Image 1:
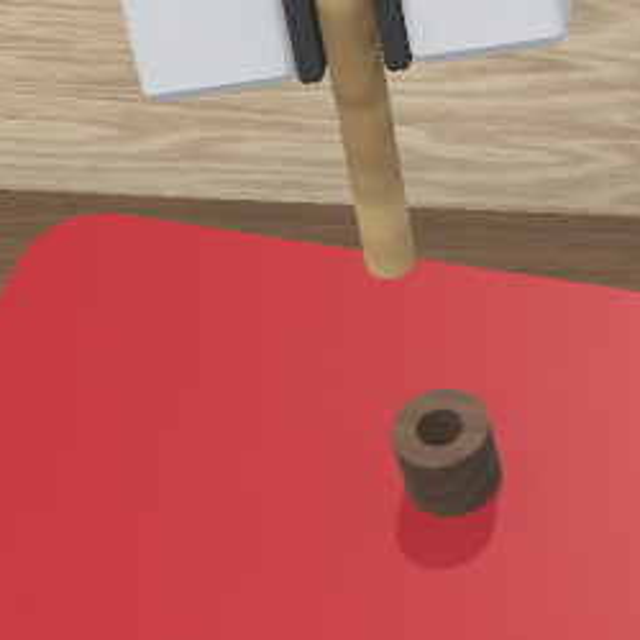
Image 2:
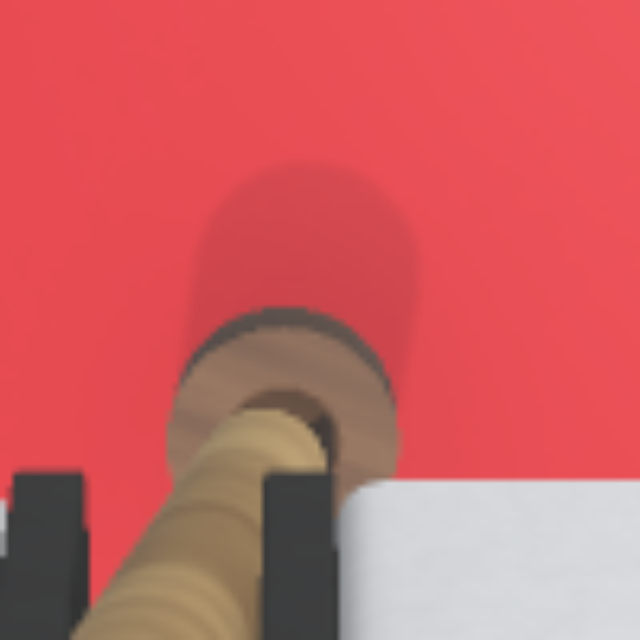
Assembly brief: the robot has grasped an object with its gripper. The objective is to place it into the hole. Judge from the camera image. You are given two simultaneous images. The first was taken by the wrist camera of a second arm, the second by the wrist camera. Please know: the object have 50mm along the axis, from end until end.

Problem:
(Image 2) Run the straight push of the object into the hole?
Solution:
Not yet. Tilt the object's back end 4° to the right, pivoting on its tip. Move the object 3.0 mm toward the bottom of the picture. Then guide it straight in.
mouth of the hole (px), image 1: (439, 427)
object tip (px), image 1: (391, 262)
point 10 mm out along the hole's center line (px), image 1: (421, 360)
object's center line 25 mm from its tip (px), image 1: (351, 43)
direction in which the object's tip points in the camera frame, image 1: [0.09, 0.54, 0.84]
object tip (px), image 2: (263, 470)
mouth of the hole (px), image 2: (282, 444)
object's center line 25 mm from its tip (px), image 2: (186, 609)
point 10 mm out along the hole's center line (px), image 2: (280, 480)
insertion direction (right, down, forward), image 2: [0.00, -0.15, 0.99]
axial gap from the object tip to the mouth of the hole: 26.8 mm
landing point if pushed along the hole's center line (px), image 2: (273, 373)
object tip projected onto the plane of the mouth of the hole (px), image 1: (444, 450)
